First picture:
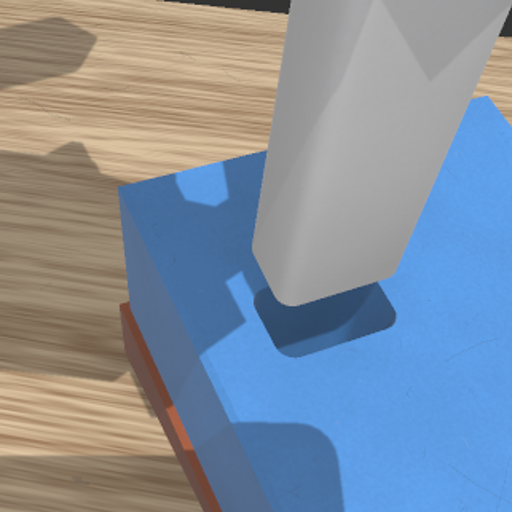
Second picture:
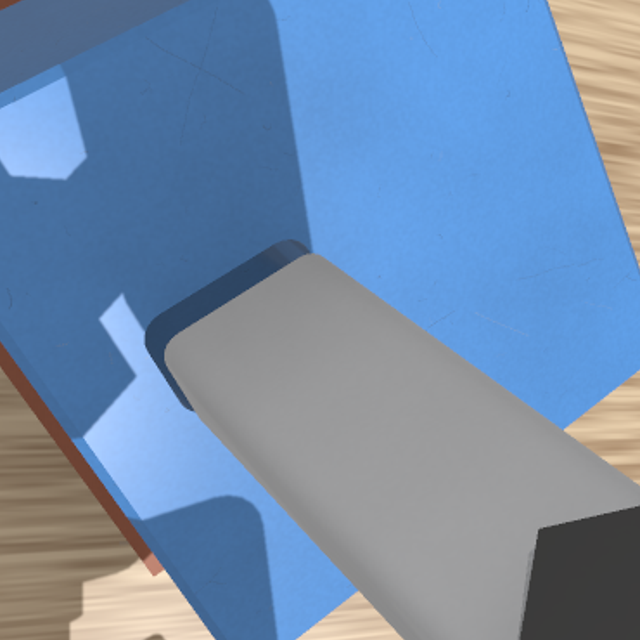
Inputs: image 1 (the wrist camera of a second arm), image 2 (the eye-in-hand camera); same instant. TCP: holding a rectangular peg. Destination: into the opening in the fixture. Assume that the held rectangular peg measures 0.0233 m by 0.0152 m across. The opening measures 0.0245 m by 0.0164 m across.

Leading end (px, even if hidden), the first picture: [323, 261]
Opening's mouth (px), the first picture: [325, 308]
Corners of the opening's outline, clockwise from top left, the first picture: [246, 293], [363, 258], [403, 323], [283, 362]
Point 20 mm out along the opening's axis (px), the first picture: [344, 231]
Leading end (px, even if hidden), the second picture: [261, 336]
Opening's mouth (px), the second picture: [245, 325]
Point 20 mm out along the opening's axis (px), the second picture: [307, 377]
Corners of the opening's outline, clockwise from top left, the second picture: [133, 329], [298, 229], [345, 321], [192, 422]
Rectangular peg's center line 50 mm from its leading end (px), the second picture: [471, 522]
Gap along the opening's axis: 10 mm
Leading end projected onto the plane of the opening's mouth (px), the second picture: [232, 311]
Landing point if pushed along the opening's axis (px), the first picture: [315, 297]
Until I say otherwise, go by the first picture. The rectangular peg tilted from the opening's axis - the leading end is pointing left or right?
Left
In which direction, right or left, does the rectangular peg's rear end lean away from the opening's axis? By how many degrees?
Right, 2°
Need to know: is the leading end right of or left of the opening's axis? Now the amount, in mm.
Left, 2 mm
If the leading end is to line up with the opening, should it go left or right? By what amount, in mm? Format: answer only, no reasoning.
Right, 2 mm
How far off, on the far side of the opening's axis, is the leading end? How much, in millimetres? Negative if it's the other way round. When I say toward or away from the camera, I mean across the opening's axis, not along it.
2
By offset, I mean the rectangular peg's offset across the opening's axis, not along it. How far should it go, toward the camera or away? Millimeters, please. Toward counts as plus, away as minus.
+2 mm
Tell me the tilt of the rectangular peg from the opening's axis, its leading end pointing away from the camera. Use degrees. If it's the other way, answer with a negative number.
3
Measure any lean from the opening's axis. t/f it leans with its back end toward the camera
true
